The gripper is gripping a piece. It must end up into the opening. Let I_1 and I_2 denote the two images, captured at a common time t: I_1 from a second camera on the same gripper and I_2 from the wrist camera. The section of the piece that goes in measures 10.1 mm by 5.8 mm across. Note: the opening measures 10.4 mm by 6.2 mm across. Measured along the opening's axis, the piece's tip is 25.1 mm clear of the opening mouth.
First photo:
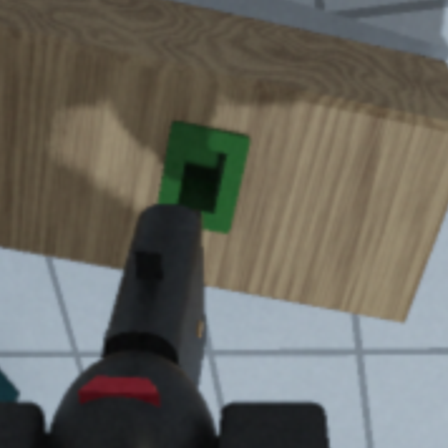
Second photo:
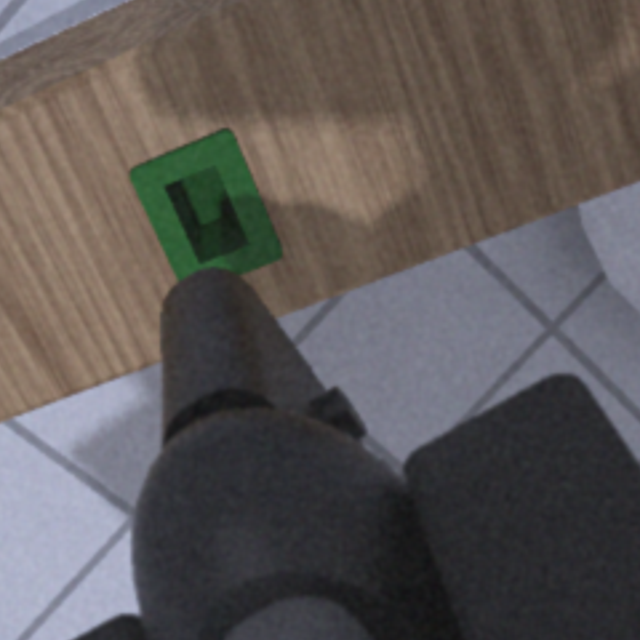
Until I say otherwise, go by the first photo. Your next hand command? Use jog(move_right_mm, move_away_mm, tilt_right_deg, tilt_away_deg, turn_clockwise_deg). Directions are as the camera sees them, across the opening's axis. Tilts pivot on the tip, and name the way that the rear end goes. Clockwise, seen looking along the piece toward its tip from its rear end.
jog(1.9, 3.6, 3, -5, 12)
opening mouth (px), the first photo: (201, 180)
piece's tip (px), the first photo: (183, 234)
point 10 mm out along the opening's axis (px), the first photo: (199, 209)
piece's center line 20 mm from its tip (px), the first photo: (164, 324)
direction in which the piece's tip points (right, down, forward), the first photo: [0.08, -0.68, 0.73]
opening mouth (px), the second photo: (207, 215)
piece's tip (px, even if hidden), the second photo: (252, 334)
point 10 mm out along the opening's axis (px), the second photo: (210, 250)
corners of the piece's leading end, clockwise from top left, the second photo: (210, 316), (249, 290), (295, 352), (256, 377)
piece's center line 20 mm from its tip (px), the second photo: (273, 426)
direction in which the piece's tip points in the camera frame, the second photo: [0.06, -0.35, 0.94]
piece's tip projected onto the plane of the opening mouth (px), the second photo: (236, 234)
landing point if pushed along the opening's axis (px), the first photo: (191, 157)
